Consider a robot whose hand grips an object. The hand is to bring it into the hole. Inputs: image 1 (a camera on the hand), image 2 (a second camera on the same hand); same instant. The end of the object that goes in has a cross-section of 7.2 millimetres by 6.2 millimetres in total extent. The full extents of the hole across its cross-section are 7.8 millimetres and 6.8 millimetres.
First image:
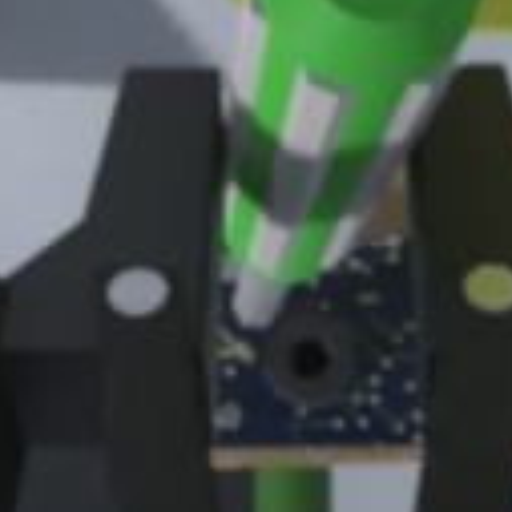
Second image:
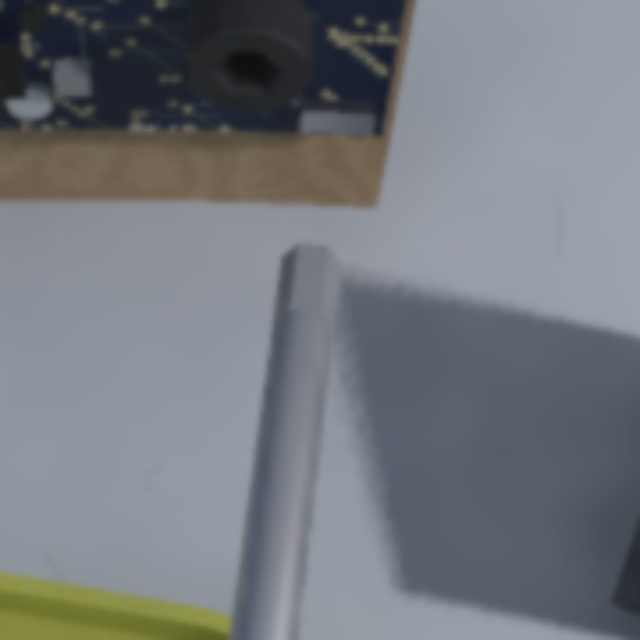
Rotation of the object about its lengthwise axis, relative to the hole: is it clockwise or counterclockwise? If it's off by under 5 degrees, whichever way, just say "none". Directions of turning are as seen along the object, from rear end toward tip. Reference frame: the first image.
none

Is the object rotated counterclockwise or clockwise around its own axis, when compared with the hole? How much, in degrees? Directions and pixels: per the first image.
0 degrees

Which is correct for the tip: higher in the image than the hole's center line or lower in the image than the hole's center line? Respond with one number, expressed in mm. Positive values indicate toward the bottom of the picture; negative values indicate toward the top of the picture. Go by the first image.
-3.9

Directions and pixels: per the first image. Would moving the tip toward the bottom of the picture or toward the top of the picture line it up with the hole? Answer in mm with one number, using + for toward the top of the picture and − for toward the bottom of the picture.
-3.9

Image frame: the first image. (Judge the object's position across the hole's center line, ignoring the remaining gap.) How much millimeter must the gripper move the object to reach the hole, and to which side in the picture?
8.1 mm to the right

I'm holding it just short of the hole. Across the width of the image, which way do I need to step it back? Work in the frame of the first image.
To the right.

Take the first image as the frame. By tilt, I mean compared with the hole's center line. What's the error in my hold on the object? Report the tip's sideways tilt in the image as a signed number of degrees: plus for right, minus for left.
-6°

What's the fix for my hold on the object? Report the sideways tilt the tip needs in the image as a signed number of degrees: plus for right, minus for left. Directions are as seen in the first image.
6°
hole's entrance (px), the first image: (309, 356)
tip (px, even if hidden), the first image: (255, 306)
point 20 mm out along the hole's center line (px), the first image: (308, 337)
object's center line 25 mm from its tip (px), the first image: (266, 276)
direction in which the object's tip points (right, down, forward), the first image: [-0.11, 0.30, 0.95]
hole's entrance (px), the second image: (248, 73)
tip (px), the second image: (312, 257)
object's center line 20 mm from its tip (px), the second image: (294, 401)
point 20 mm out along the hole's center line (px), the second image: (245, 195)
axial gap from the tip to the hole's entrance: 26.0 mm
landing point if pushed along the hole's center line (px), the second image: (309, 96)
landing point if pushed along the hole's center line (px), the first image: (262, 333)

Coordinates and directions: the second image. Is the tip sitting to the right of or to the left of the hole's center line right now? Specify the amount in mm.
7.8 mm right
